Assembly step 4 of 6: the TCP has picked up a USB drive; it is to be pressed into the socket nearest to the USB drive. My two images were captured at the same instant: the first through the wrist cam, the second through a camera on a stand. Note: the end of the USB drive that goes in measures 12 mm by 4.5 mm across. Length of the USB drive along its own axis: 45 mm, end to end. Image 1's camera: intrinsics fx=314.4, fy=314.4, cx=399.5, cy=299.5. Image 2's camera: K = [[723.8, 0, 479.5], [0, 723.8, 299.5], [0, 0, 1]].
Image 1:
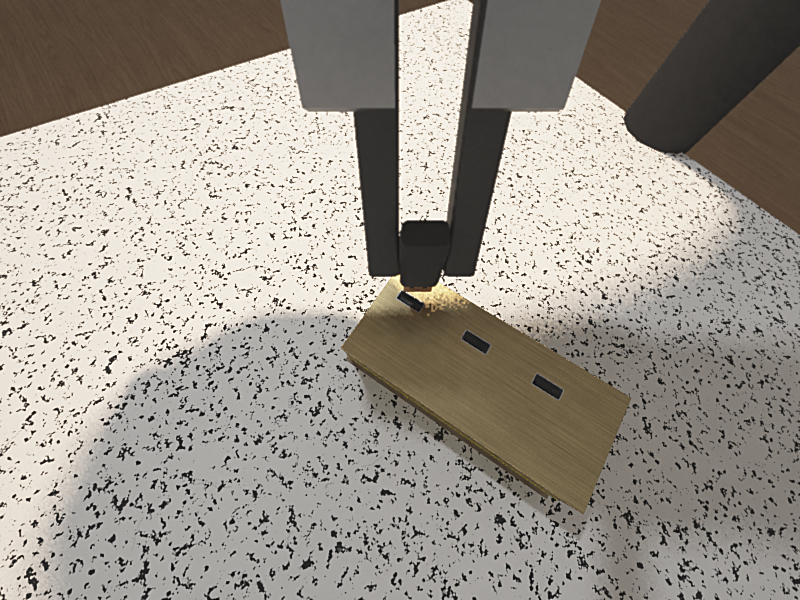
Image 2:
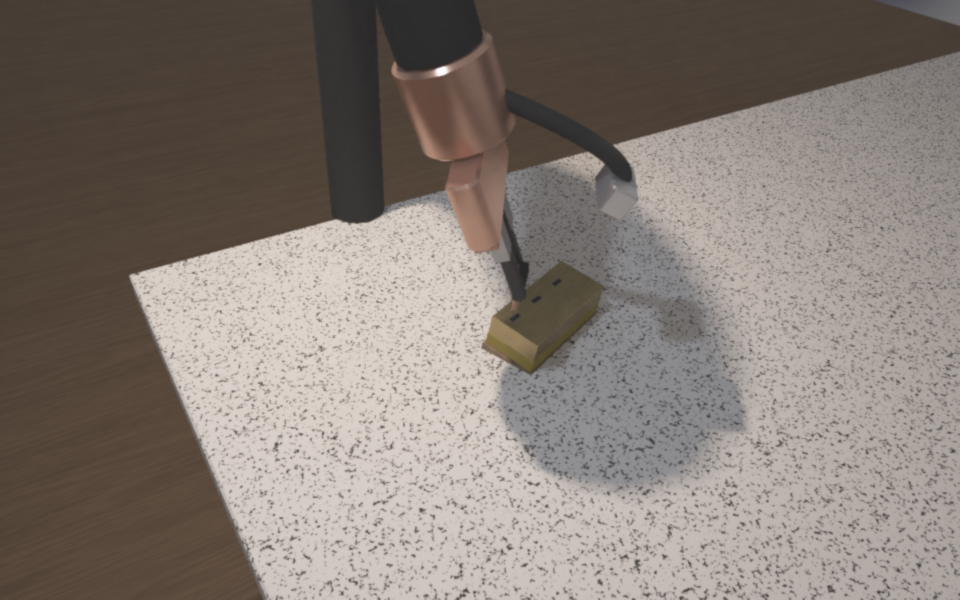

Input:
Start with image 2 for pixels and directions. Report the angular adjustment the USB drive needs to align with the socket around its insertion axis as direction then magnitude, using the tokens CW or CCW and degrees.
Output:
CW 33.4
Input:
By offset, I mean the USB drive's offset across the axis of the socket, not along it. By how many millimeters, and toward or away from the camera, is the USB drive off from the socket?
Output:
2 mm away from the camera.
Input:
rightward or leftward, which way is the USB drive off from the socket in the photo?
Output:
leftward
